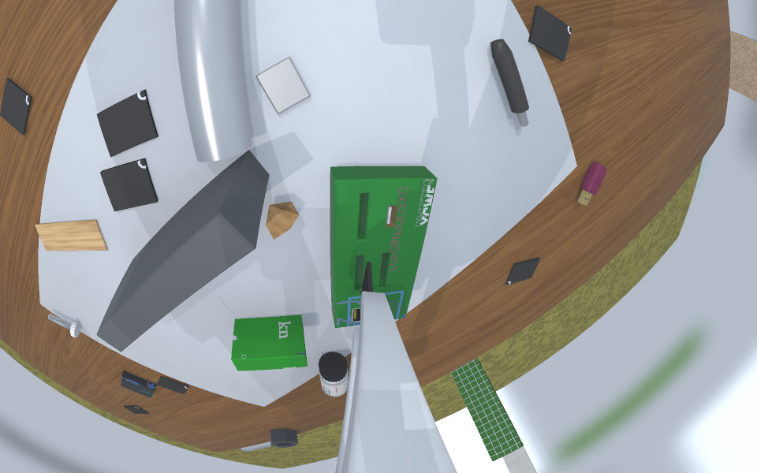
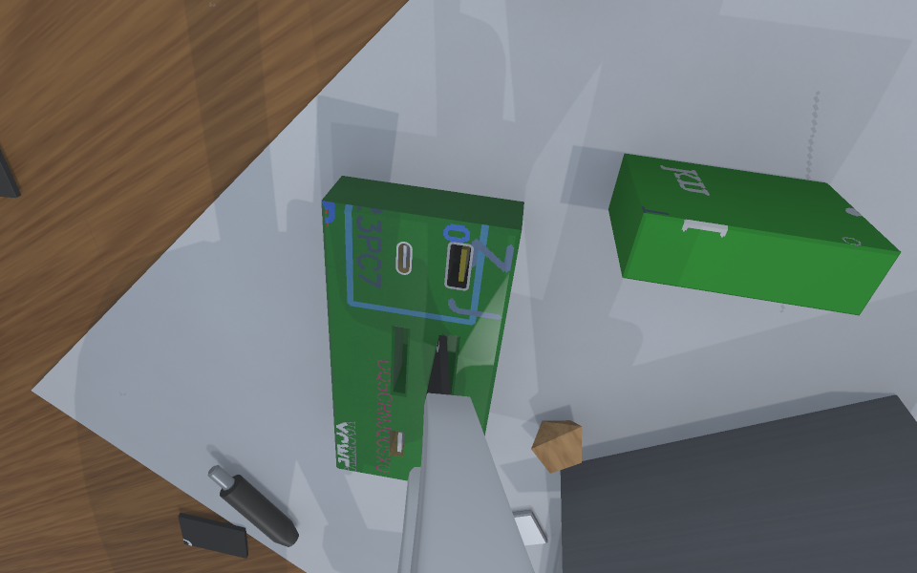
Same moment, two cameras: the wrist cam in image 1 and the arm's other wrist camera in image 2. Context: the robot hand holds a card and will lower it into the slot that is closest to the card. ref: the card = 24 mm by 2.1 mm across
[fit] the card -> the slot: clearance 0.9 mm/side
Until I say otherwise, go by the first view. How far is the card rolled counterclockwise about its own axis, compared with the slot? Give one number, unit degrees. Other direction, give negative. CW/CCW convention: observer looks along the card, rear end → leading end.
-6
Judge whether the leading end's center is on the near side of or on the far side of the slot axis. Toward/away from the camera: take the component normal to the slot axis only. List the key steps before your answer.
The first view: leading end at (365, 277), slot at (359, 274)
The second view: leading end at (435, 367), slot at (447, 370)
Let g be the gap along the axis, d the offset away from the first view's camera, and s the offset to the right in the first view
s ≈ 2.6 mm
In the first view it looks 3.1 mm out along the axis: 0.7 g + 0.71 d - 0.01 s = 3.1
In the second view it looks -0.3 mm out along the axis: 0.69 g - 0.68 d + 0.26 s = -0.3
Solving: g = 1.5 mm, d = 2.9 mm
=> far side
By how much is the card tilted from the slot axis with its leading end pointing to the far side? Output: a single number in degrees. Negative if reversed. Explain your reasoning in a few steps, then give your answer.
If it were straight, the card would be seen about 46° from end-on
It's seen about 43° from end-on
Its rear end leans 46 - 43 = 3° to the near side, so its leading end points to the far side
=> 3
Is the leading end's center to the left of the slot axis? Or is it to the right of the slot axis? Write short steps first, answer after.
Leading end at (365, 277), slot at (359, 274)
Gap along the axis ≈ 1.4 mm
Pushed straight in, it lands at (365, 276)
Its miss has a component of 4.7 px right
Scale that way ≈ 1.8 px/mm
Offset = 4.7 / 1.8 = 2.6 mm
=> right
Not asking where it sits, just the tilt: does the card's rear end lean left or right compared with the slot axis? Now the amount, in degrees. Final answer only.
11° left
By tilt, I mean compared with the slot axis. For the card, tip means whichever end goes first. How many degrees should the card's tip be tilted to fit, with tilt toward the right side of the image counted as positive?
-11°
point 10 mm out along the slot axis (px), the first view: (363, 286)
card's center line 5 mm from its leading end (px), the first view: (365, 284)
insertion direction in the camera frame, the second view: [0.14, -0.55, 0.82]
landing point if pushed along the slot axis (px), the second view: (436, 363)
